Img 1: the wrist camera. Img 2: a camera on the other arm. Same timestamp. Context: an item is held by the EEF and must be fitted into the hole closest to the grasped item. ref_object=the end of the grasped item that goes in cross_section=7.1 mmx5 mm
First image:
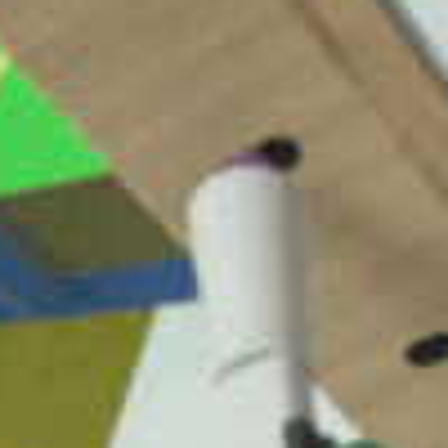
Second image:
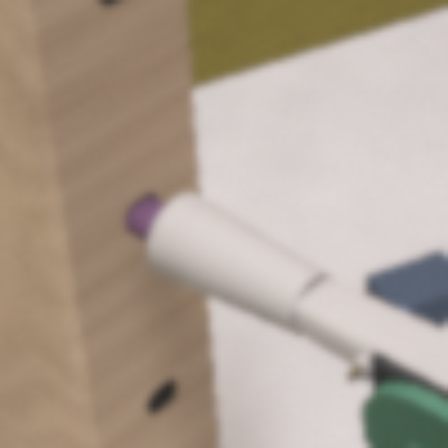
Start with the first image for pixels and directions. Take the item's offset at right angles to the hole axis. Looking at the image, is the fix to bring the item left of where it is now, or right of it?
The fix is to bring it right.
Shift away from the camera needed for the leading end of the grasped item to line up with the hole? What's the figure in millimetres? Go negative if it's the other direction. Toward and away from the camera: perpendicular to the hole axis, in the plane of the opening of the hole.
1
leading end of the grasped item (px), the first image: x=244, y=171
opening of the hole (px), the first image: x=271, y=159
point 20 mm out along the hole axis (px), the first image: x=283, y=271
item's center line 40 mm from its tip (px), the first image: x=267, y=426
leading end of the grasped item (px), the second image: x=141, y=215
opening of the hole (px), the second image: x=142, y=212
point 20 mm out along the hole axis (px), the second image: x=236, y=262
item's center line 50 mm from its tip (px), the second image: x=400, y=350
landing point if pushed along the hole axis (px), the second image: x=129, y=208
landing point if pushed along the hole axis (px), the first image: x=243, y=157
